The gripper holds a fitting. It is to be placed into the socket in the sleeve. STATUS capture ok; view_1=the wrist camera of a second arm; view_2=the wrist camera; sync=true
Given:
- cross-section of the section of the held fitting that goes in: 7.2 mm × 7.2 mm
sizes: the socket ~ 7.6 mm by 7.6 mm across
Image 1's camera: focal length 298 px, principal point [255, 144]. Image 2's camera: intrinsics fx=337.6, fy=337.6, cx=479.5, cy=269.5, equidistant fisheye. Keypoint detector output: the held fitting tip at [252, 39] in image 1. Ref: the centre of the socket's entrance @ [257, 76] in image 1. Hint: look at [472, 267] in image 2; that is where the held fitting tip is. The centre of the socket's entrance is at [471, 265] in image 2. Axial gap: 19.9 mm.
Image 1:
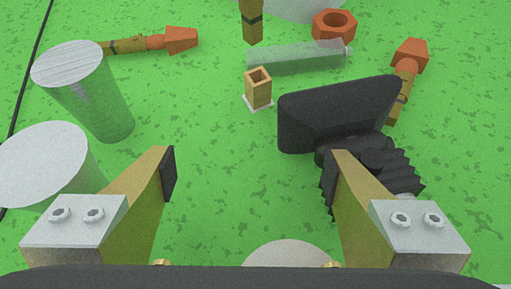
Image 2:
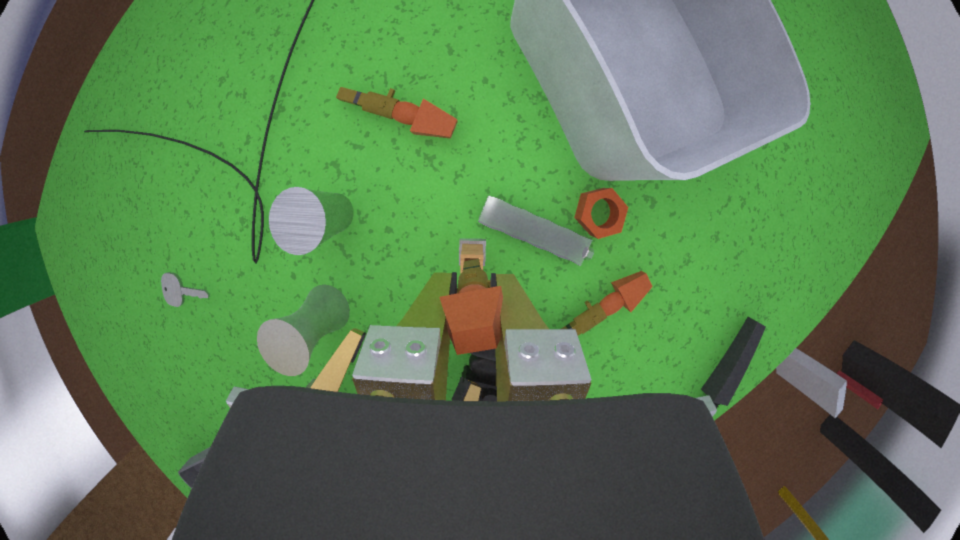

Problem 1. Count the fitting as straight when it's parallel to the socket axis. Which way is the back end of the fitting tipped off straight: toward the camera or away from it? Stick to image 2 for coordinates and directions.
The back end is tipped toward the camera.

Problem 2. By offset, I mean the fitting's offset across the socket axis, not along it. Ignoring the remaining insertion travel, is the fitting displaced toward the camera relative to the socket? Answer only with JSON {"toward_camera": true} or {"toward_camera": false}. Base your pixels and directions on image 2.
{"toward_camera": true}

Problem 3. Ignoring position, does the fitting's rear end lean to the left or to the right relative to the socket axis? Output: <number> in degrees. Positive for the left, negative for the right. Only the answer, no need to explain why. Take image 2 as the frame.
-1
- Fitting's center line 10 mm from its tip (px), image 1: [252, 21]
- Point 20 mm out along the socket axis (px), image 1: [257, 47]
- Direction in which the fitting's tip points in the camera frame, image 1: [0.03, 0.55, 0.84]
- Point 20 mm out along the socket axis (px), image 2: [471, 279]
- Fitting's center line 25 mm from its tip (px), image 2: [473, 284]
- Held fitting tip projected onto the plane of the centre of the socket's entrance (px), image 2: [473, 254]
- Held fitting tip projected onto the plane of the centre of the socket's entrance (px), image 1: [253, 68]
